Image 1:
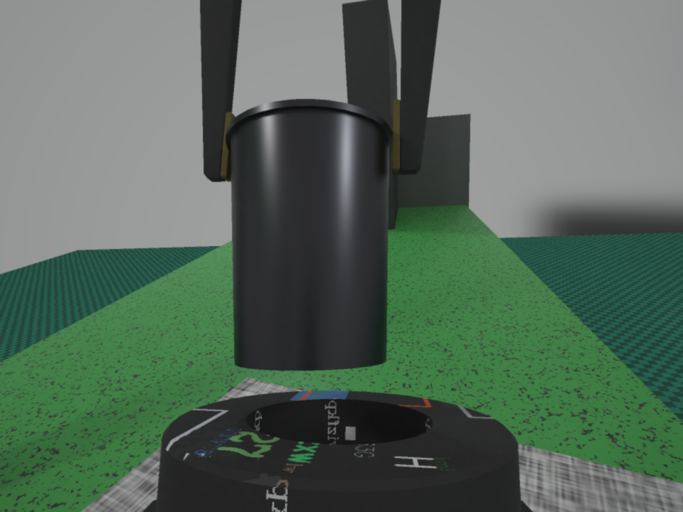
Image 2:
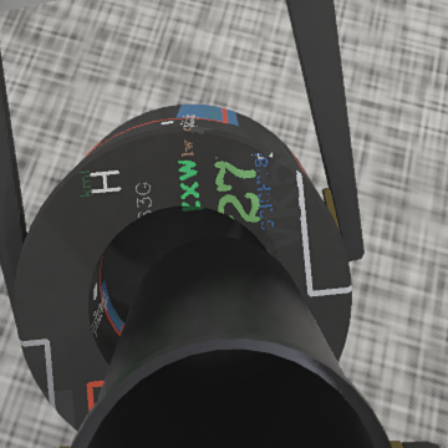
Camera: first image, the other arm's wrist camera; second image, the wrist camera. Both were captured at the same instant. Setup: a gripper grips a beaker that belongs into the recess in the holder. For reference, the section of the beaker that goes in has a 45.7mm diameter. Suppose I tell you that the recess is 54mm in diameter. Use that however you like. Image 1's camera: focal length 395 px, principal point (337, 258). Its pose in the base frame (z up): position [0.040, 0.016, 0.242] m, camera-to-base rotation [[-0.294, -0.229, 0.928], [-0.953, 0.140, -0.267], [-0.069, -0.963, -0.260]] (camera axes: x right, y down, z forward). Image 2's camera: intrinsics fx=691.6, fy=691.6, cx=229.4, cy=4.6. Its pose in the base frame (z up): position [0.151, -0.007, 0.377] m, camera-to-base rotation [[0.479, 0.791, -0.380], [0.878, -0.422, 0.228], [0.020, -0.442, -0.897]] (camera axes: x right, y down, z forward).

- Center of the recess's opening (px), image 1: (339, 416)
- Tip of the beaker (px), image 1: (311, 360)
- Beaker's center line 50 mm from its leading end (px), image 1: (310, 202)
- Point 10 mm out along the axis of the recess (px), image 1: (339, 381)
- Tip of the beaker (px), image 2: (217, 327)
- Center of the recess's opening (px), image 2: (185, 303)
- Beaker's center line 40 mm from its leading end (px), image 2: (223, 411)
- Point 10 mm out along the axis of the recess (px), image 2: (183, 318)
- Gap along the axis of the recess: 15.7 mm
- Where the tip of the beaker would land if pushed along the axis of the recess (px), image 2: (217, 302)
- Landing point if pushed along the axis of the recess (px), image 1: (310, 414)

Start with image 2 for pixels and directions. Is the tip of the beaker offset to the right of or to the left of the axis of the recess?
Right

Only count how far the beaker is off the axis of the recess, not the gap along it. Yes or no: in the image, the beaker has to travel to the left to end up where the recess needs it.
Yes

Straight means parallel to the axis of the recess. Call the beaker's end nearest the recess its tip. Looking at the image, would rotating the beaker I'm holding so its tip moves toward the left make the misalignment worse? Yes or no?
Yes

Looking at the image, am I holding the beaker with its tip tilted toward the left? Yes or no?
Yes

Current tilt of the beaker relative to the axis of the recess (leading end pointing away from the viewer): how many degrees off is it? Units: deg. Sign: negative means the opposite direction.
+1

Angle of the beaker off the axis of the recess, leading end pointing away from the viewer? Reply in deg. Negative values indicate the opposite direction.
+1
